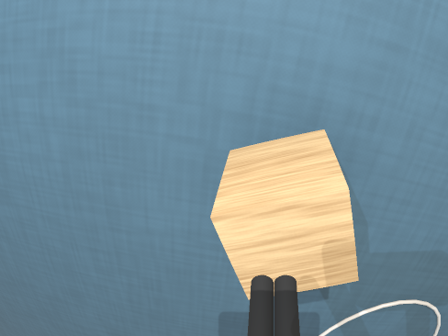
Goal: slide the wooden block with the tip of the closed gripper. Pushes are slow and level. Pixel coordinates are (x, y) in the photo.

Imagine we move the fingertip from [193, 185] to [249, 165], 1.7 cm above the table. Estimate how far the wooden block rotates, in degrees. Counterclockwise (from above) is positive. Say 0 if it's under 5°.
-23

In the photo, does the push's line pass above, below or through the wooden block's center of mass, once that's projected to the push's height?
Above it

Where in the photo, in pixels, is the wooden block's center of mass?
[288, 209]

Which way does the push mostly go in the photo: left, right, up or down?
right
